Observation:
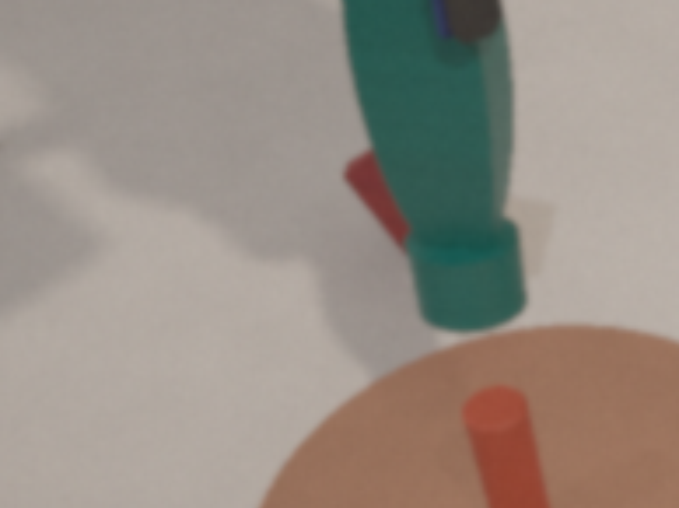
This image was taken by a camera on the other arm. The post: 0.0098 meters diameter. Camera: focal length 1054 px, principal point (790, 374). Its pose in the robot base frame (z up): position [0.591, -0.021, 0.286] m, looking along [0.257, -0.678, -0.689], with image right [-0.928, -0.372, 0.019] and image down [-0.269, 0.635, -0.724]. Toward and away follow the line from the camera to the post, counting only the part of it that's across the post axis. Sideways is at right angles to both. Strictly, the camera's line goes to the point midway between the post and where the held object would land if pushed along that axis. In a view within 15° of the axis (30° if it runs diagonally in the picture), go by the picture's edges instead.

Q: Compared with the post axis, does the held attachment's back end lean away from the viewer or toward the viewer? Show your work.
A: If it were straight, the held attachment would be seen about 52° from end-on
It's seen about 58° from end-on
Its back end leans 58 - 52 = 6° away from the viewer, so its bottom points toward the viewer
=> Away
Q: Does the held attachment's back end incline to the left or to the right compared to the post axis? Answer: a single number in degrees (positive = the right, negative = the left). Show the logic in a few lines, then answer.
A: Bottom at (474, 304)
30 mm back along its center line: (440, 101)
If it were straight, that would be at (427, 113)
The difference has a component of 15.5 px to the right
At about 8.49 px/mm, that's 15.5 / 8.49 = 1.8 mm
Its back end leans asin(1.8 / 30) = 3° that way, so its bottom points to the left
=> 3
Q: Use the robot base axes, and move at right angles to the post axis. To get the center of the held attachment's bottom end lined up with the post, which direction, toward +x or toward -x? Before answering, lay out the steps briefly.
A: Move to the right ≈ -0.6 mm, along [-0.74, -0.68, 0.00]
Move away from the viewer ≈ -2.0 mm, along [0.68, -0.74, 0.00]
x: -0.6 × -0.74 + -2.0 × 0.68 = -0.9 mm
=> -x
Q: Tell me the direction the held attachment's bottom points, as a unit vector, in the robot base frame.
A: [-0.02, 0.11, -0.99]
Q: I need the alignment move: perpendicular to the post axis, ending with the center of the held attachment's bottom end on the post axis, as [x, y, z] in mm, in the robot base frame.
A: [-0.9, 1.9, 0.0]
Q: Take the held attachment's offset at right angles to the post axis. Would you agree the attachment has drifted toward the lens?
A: No
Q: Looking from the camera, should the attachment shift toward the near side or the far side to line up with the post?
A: Near side
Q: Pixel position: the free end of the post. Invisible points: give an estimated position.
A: (494, 405)
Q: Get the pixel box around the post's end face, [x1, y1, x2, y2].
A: [465, 385, 522, 424]
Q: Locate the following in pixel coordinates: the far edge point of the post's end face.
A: (489, 386)
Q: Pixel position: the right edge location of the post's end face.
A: (521, 398)
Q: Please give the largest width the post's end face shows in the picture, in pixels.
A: 57 px
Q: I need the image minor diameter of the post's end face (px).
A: 38 px
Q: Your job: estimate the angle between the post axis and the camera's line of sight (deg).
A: 47 degrees
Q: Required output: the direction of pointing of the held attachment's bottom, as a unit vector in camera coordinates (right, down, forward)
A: [-0.04, 0.80, 0.60]
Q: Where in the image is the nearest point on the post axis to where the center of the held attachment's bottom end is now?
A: (471, 314)
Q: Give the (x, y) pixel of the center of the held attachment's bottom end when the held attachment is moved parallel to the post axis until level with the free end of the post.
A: (496, 395)
